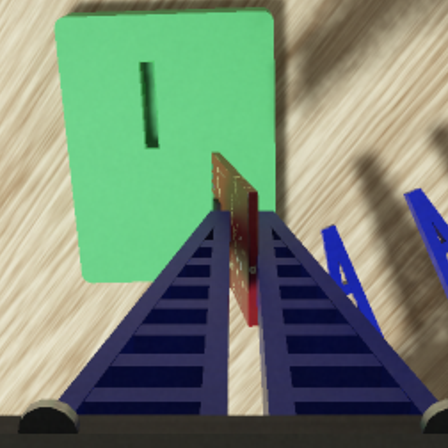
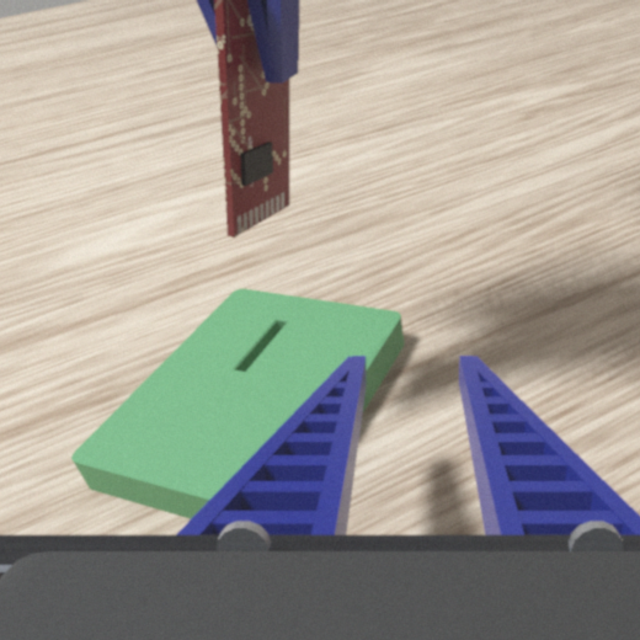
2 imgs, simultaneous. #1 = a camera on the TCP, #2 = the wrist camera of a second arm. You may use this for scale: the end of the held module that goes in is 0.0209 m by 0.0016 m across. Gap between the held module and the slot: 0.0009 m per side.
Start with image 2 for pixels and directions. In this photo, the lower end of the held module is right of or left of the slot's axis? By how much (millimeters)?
7.4 mm right
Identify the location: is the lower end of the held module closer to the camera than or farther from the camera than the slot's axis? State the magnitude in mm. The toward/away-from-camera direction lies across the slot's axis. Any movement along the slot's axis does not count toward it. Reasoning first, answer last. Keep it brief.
Image 2: tip at [260, 220], slot at [261, 343]
Image 1: tip at [215, 200], slot at [149, 106]
Let g be the gap along the axis, d the offset away from image 2's camera, and s the offset to the right in image 2
s ≈ 7.4 mm
In image 2 it looks 25.0 mm out along the axis: 0.82 g + 0.58 d - 0.01 s = 25.0
In image 1 it looks 21.2 mm across the axis (right is positive): -0.93 d + 0.38 s = 21.2
Solving: g = 44.6 mm, d = -19.8 mm
Answer: 19.8 mm closer
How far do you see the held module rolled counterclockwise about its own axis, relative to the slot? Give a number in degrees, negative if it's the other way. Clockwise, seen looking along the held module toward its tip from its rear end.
-2
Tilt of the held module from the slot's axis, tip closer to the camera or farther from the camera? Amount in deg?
2° closer
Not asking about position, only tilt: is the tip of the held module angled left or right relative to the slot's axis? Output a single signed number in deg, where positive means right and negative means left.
-12
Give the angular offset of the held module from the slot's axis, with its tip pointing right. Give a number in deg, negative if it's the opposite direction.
-12
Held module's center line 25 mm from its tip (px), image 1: [231, 225]
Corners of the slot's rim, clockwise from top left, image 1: [140, 62], [152, 62], [158, 147], [146, 148]
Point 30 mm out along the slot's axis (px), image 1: [135, 135]
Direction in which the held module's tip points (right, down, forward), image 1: [-0.14, -0.21, 0.97]
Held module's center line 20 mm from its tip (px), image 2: [257, 123]
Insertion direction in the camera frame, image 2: [0.10, 0.76, 0.64]
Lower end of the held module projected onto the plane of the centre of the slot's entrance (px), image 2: [301, 380]
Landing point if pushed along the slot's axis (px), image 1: [220, 144]
